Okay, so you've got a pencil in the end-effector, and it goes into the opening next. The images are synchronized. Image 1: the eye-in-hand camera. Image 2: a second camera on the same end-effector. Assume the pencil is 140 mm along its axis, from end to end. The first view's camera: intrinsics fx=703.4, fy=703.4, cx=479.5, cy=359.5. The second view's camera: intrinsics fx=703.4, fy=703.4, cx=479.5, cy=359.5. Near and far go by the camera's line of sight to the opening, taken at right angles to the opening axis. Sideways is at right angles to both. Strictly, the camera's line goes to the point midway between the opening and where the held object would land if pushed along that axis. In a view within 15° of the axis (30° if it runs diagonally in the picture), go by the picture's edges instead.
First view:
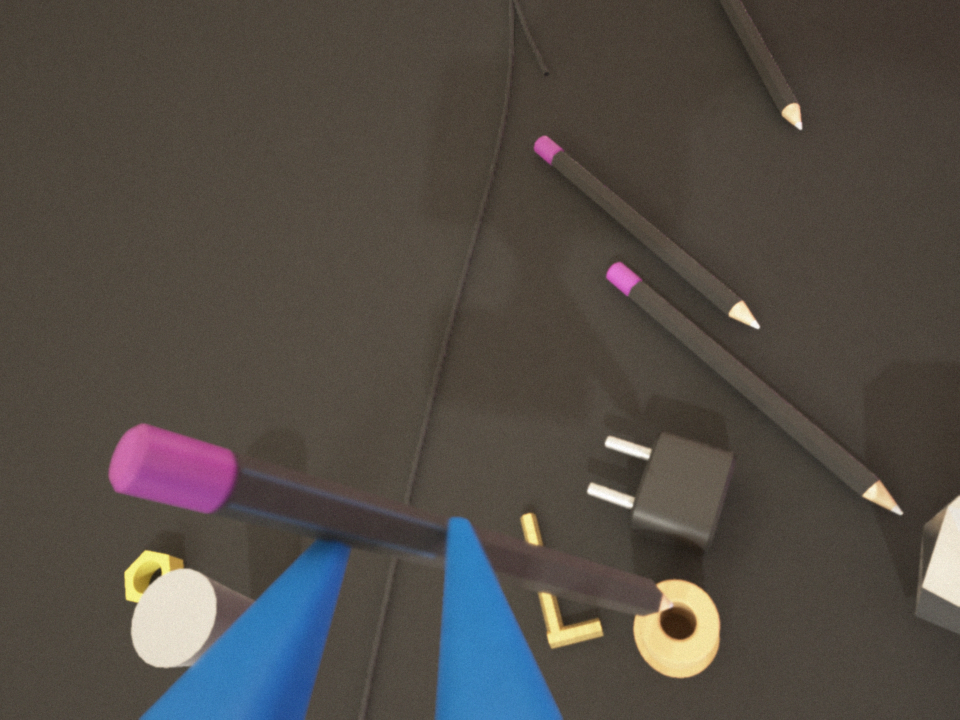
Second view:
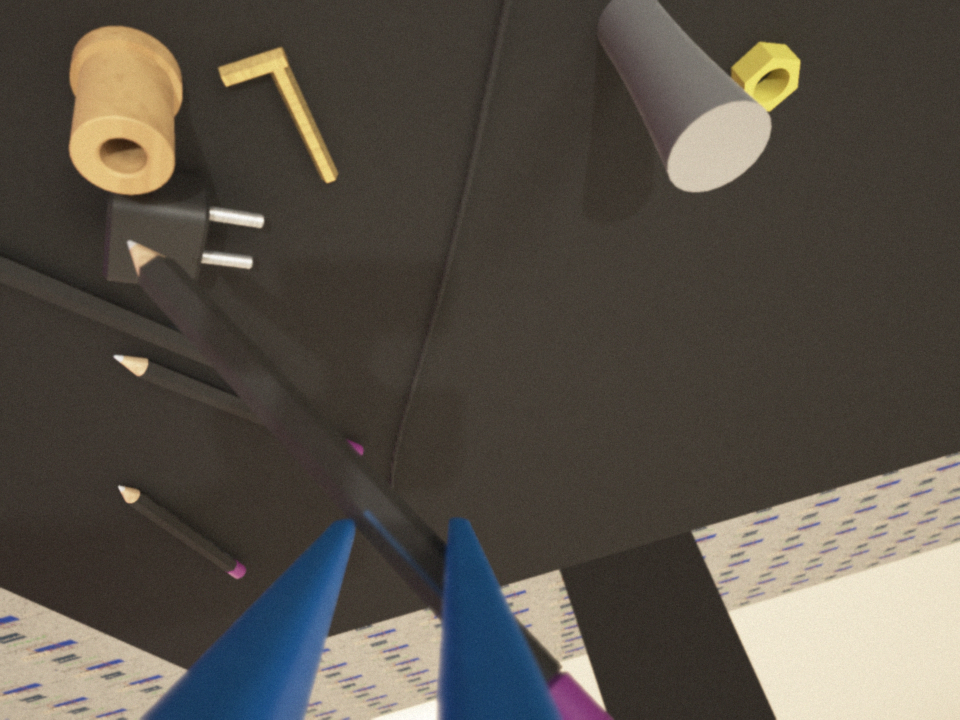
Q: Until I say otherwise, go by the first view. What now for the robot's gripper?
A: Tilt the pencil's rear end 30° to the right, pivoting on its leading end. Move the pencil 2 mm to the right. Then guide it straight in.
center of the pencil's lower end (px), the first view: [671, 604]
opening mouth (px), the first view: [678, 620]
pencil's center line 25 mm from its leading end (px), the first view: [617, 590]
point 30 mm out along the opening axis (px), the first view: [680, 605]
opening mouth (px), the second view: [123, 158]
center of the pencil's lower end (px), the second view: [129, 242]
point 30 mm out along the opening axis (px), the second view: [118, 242]
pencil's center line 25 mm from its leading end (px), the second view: [189, 307]
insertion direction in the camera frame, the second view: [-0.25, -0.79, 0.57]
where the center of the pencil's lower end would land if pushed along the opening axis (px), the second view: [133, 158]
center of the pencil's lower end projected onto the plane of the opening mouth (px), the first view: [670, 619]
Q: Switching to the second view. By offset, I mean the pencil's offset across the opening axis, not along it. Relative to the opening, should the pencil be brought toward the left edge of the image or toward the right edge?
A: It should be brought toward the left edge.
